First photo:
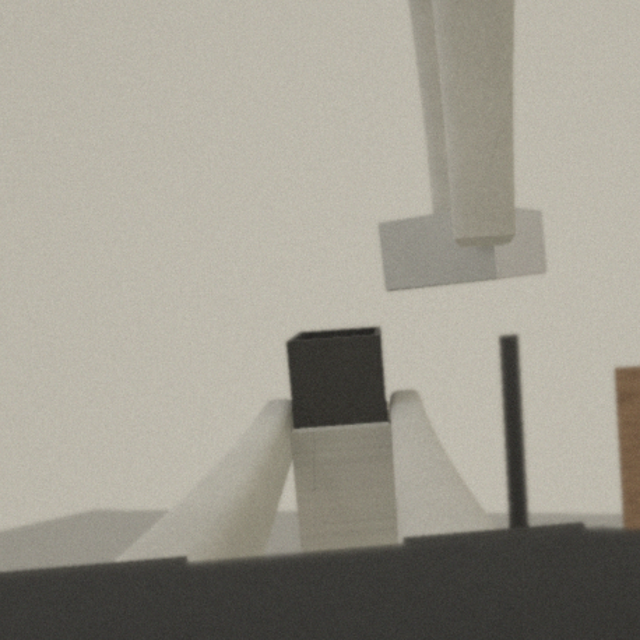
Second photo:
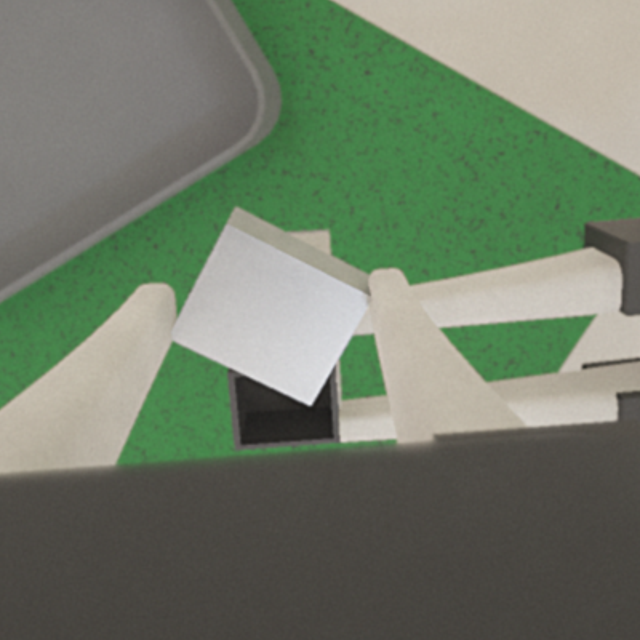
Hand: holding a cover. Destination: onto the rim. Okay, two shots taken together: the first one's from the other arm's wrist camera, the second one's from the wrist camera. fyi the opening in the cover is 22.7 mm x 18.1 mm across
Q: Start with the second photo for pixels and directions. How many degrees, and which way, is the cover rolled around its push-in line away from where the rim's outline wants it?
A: 31.6° clockwise.
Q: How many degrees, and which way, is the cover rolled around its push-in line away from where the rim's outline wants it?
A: 31.6° clockwise.
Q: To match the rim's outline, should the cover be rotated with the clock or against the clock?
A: against
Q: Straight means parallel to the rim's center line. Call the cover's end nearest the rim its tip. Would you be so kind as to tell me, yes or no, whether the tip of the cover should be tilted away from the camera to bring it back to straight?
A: Yes
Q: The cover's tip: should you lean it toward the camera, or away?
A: away
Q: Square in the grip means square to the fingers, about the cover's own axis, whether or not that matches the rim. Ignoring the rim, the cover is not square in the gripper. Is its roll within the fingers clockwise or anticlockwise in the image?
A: Clockwise
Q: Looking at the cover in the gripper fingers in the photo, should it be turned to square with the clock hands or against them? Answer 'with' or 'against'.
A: against
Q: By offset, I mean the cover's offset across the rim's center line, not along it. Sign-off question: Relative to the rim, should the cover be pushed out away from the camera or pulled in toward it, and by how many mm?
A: Out away from the camera, 26.7 mm
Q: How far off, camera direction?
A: 26.7 mm too close to the camera.
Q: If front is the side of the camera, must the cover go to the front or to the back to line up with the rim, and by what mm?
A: To the back, 26.7 mm.
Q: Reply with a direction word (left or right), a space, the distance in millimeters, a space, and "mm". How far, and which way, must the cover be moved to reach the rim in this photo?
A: right 4.3 mm
